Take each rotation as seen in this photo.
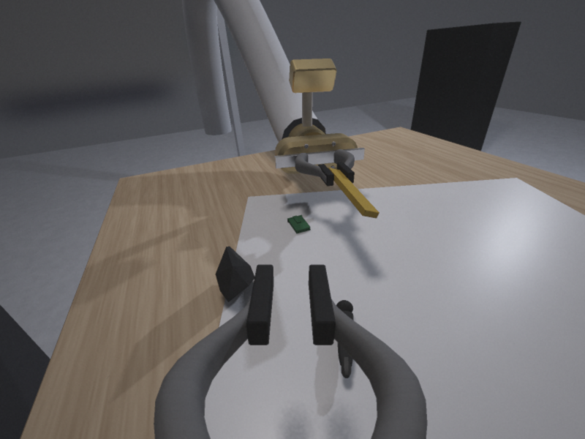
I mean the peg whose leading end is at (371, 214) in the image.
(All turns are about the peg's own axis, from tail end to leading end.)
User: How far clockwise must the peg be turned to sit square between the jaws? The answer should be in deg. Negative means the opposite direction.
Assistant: -19
